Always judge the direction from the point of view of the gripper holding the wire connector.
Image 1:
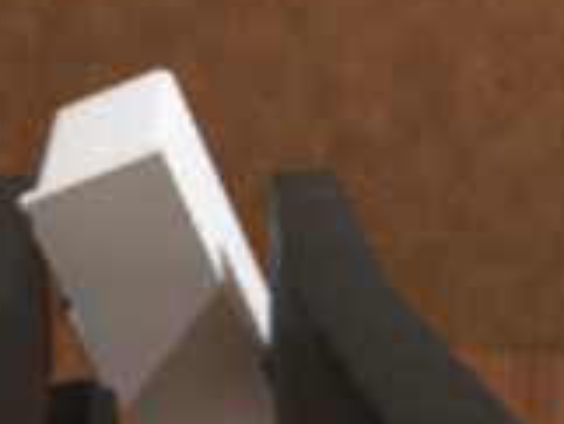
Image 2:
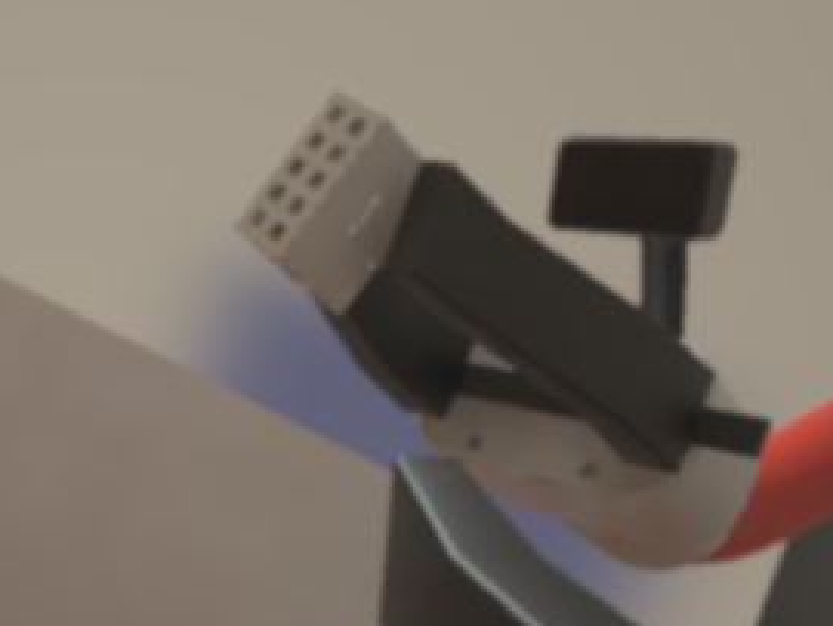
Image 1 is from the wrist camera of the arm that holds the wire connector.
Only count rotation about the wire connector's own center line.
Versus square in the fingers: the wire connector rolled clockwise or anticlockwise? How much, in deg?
22 degrees anticlockwise
